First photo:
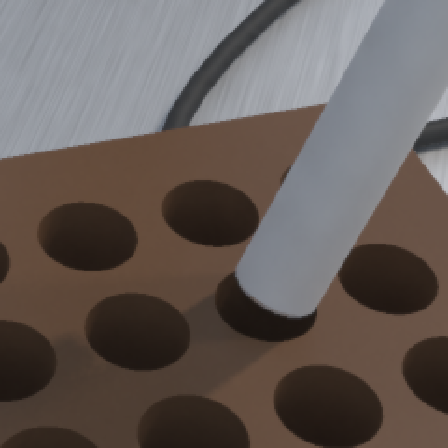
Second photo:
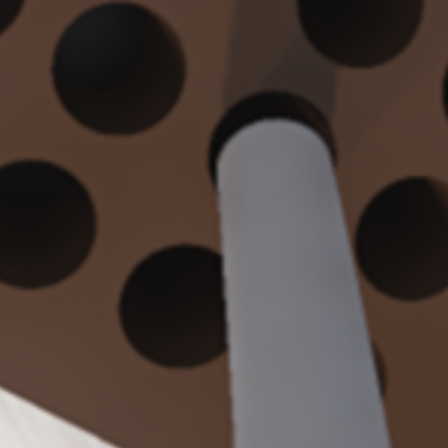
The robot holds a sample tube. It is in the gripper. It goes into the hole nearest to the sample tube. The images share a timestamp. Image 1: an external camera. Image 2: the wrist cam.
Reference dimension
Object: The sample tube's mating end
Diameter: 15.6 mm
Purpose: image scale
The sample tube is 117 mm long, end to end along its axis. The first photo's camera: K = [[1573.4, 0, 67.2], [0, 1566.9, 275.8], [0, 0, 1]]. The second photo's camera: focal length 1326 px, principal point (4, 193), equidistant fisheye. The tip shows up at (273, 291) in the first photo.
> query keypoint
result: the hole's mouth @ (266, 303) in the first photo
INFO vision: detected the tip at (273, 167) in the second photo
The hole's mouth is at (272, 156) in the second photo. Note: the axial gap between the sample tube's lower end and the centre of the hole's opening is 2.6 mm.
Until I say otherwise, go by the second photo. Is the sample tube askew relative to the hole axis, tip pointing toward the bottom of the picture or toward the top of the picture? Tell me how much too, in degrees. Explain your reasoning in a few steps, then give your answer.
Tip at (273, 167)
50 mm back along its center line: (306, 405)
If it were straight, that would be at (371, 255)
The difference has a component of 158.8 px toward the bottom of the picture
At about 9.37 px/mm, that's 158.8 / 9.37 = 16.9 mm
Its rear end leans asin(16.9 / 50) = 20° that way, so its tip points toward the top of the picture
Final answer: 20 deg up

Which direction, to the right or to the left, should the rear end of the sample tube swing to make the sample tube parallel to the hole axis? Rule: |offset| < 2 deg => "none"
Right

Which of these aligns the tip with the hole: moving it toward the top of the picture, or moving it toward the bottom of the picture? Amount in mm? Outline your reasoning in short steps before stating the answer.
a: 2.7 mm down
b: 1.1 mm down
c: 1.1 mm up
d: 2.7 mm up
Tip at (273, 167), hole at (272, 156)
Gap along the axis ≈ 2.6 mm
Pushed straight in, it lands at (270, 164)
Its miss has a component of 7.6 px toward the bottom of the picture
Scale that way ≈ 7.15 px/mm
Offset = 7.6 / 7.15 = 1.1 mm
Final answer: c
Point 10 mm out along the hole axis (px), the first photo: (276, 263)
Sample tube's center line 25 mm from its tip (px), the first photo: (339, 176)
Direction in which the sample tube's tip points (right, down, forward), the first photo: [-0.38, 0.78, 0.51]
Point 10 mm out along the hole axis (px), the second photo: (287, 169)
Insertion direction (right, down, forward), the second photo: [0.00, -0.19, 0.98]
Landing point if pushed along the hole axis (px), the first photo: (271, 301)

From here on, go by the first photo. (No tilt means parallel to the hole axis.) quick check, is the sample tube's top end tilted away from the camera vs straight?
yes
